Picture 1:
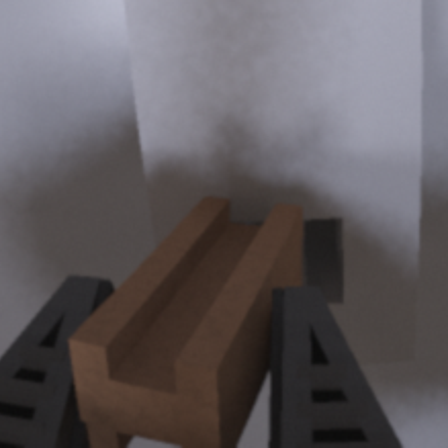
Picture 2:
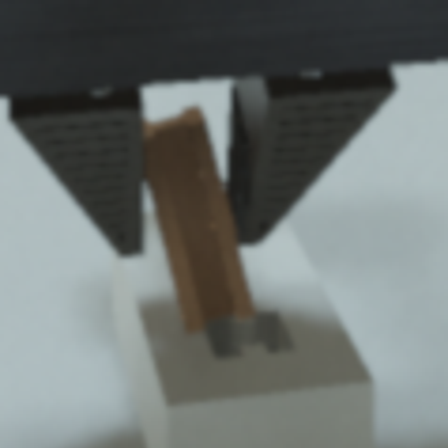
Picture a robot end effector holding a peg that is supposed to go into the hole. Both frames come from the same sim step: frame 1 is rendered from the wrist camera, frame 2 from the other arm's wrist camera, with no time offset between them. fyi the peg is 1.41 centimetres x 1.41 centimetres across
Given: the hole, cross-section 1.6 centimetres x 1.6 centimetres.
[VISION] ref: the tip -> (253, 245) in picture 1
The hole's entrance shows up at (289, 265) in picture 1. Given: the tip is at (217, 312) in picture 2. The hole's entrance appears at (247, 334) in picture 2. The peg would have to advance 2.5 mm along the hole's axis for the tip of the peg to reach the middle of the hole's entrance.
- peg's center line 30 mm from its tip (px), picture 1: (181, 359)
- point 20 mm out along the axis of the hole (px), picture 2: (245, 240)
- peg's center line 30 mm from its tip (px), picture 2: (180, 170)
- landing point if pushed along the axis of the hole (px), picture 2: (217, 323)
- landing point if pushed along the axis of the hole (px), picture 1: (254, 236)
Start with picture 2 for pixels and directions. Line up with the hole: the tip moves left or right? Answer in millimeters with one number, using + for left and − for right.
-5.8
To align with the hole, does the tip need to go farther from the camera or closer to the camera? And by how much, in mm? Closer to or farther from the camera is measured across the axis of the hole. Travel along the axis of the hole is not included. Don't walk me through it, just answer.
closer, 4.4 mm
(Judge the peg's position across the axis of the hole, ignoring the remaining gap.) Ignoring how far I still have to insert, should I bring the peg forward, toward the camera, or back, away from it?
I should bring it forward.
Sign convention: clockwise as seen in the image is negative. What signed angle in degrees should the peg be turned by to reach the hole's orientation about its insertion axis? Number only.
2.8
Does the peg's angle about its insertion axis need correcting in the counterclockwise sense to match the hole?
Yes.
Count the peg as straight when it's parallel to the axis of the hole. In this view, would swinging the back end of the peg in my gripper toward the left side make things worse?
Yes
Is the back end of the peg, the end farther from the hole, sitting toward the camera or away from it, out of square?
Away from it
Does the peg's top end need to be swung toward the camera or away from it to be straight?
The top end needs to be swung toward the camera.
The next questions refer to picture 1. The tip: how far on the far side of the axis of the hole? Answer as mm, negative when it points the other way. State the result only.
-4.9
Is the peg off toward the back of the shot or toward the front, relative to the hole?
Toward the front
